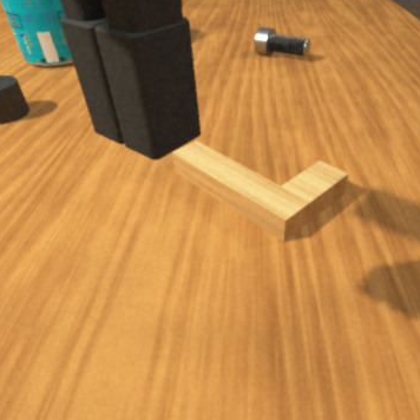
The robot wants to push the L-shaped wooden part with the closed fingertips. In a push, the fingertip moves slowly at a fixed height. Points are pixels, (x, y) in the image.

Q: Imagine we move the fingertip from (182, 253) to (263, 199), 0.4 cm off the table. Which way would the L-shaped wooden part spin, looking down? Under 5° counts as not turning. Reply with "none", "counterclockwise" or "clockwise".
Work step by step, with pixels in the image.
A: In the image, it goes mostly right.
The center of mass is at (256, 186).
The push's line passes below the center of mass.
Pushing right, below the center of mass, turns it counterclockwise.
Answer: counterclockwise
